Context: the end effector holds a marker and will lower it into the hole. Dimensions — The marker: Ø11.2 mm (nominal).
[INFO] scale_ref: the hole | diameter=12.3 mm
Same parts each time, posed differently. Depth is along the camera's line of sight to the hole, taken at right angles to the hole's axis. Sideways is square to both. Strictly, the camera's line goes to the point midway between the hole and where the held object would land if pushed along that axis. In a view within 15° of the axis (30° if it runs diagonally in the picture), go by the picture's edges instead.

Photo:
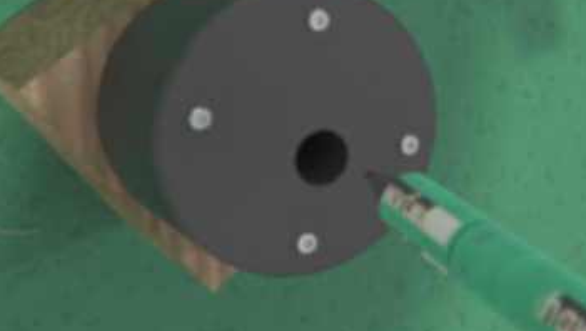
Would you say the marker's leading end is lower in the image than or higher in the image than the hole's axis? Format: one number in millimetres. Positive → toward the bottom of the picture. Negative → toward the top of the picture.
-0.7

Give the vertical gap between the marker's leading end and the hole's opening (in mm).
22.8 mm

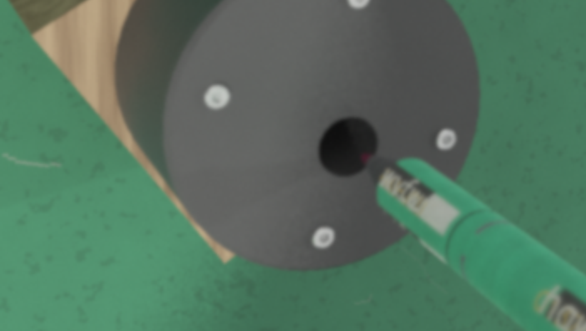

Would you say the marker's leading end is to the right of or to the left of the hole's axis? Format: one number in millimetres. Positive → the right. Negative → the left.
2.1

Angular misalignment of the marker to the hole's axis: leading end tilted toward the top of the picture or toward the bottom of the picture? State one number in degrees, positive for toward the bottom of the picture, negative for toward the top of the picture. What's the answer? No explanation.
-2.0

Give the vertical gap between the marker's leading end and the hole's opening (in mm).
2.5 mm
